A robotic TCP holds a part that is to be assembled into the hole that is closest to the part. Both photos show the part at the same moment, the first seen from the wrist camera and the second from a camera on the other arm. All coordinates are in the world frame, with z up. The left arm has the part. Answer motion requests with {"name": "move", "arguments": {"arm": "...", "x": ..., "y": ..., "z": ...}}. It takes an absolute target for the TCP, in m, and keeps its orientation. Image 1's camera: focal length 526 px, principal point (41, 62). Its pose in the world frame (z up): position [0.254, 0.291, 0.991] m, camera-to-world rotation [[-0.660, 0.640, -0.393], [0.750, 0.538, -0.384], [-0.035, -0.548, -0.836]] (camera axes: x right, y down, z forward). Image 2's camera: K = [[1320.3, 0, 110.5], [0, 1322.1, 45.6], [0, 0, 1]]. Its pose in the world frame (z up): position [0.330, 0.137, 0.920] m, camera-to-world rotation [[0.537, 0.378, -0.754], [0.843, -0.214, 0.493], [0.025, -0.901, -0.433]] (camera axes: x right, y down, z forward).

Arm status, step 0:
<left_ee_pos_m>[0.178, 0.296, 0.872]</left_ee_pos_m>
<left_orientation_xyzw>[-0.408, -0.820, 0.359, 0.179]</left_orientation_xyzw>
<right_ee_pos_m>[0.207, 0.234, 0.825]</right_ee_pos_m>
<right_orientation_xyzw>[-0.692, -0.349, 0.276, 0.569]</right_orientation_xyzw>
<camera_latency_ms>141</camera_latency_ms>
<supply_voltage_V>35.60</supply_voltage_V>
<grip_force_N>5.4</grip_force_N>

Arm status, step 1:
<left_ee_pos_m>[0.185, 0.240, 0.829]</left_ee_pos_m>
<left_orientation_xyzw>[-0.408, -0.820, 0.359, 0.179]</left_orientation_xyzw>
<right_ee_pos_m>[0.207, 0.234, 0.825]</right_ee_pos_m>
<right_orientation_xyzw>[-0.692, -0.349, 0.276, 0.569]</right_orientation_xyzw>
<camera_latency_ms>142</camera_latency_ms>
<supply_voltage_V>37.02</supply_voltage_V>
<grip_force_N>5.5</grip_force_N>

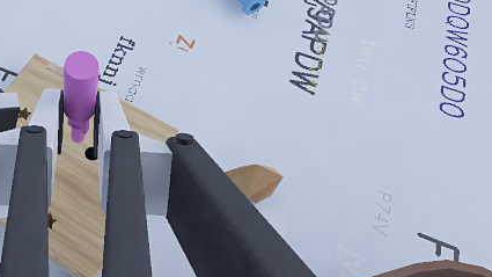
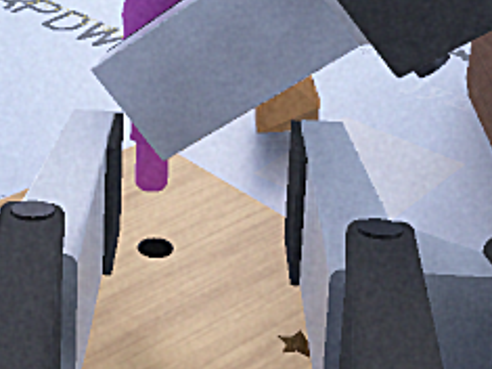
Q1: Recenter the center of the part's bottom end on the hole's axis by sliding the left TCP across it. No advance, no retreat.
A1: {"name": "move", "arguments": {"arm": "left", "x": 0.181, "y": 0.244, "z": 0.829}}
